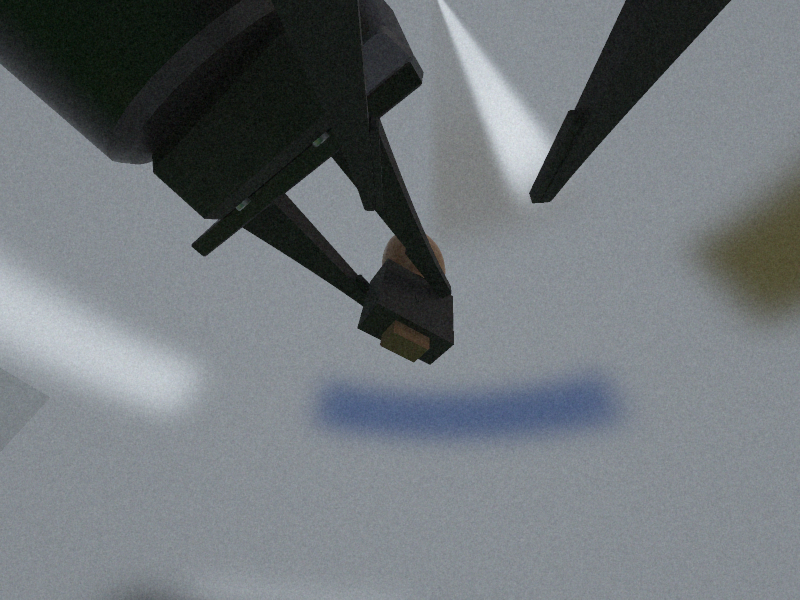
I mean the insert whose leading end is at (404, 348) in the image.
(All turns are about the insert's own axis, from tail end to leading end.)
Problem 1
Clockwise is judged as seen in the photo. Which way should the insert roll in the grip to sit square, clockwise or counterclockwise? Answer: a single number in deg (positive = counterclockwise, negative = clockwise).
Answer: -22
